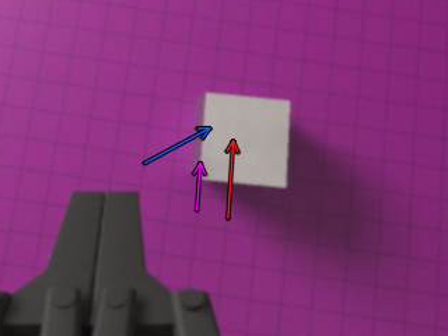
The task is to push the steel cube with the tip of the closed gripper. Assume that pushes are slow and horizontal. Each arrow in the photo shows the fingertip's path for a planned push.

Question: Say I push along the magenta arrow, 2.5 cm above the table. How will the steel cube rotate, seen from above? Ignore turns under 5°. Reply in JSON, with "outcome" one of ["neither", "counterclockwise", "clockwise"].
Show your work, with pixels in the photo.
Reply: The push goes from [196, 210] to [200, 163].
In the photo, it goes mostly up.
The center of mass is at [236, 138].
The push's line passes left of the center of mass.
Pushing up, left of the center of mass, turns it clockwise.
Answer: {"outcome": "clockwise"}
